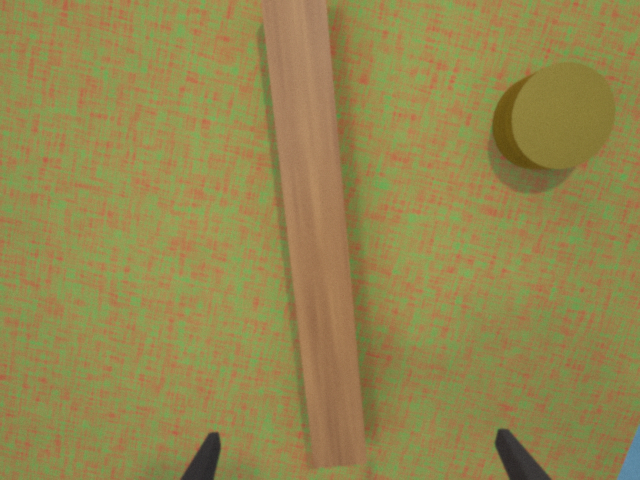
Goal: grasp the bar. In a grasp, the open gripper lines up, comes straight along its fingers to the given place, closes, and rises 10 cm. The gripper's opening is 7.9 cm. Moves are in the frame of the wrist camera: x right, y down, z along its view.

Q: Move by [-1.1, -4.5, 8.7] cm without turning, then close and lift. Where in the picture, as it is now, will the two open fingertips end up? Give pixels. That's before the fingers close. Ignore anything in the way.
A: [242, 264] and [398, 262]

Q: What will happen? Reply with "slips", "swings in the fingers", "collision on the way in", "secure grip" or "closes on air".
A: closes on air
